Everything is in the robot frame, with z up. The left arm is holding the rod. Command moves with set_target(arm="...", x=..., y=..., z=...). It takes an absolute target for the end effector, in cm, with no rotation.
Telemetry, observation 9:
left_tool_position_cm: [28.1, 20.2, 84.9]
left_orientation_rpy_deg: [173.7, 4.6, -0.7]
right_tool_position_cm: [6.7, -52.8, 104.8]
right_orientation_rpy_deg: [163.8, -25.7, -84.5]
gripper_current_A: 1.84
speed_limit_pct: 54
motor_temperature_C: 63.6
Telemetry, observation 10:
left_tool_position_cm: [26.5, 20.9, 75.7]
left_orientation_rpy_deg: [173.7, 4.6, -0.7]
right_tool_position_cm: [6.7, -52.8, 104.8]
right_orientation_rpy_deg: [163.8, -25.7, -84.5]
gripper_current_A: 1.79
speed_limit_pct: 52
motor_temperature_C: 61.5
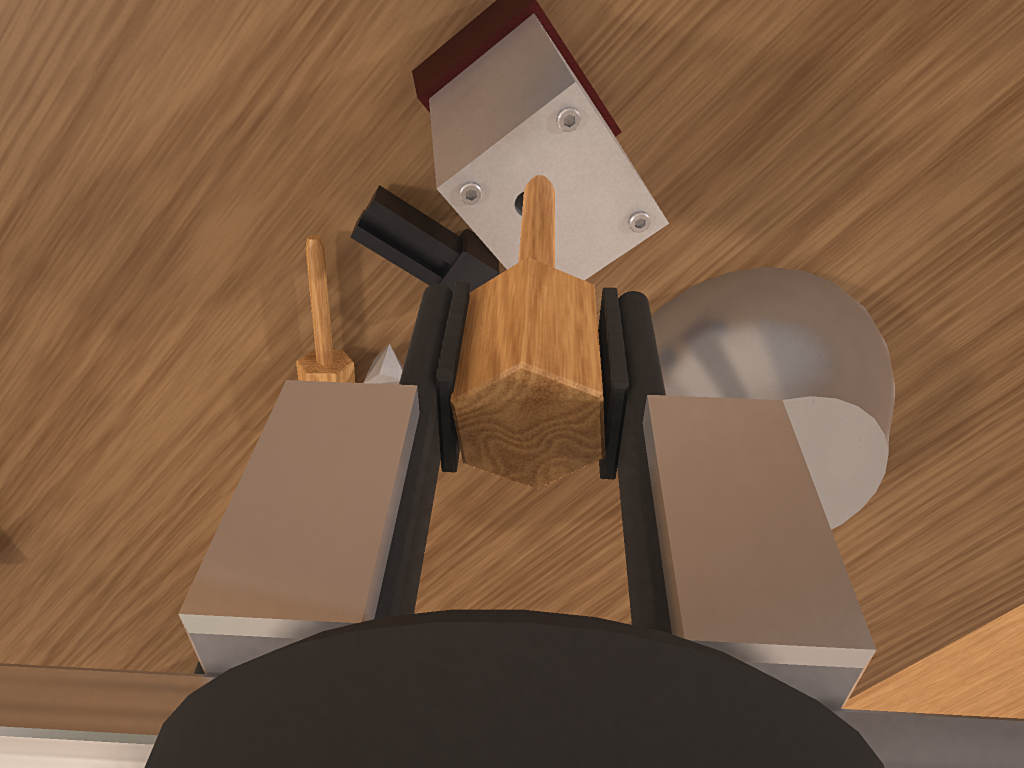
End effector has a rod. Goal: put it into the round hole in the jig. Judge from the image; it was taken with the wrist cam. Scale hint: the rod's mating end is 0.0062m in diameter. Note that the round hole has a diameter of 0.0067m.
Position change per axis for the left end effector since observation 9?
[-1.6, 0.7, -9.2]
